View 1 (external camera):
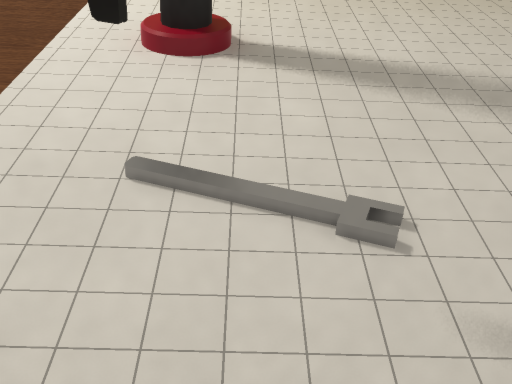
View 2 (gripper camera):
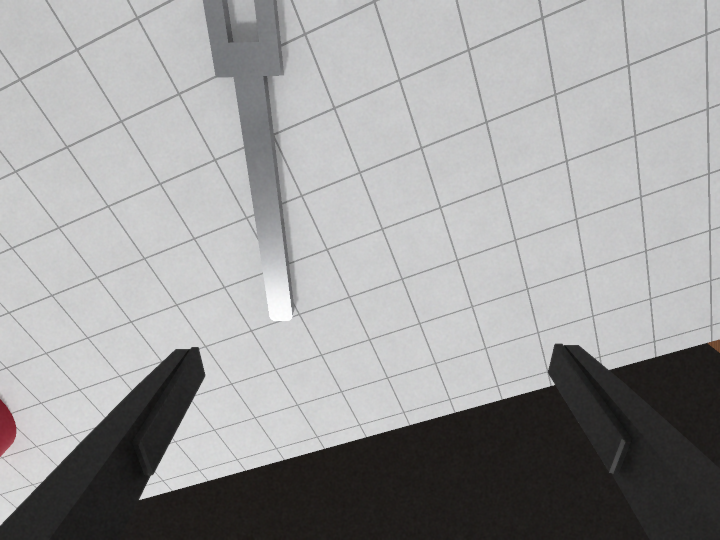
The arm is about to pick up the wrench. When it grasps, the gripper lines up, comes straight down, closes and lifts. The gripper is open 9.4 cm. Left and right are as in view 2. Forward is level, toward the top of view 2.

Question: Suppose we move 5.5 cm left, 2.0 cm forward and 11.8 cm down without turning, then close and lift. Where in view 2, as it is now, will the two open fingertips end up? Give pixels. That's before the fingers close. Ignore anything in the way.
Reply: (172, 182) and (354, 179)

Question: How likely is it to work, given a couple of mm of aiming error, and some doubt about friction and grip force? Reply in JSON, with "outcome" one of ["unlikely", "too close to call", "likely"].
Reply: {"outcome": "too close to call"}
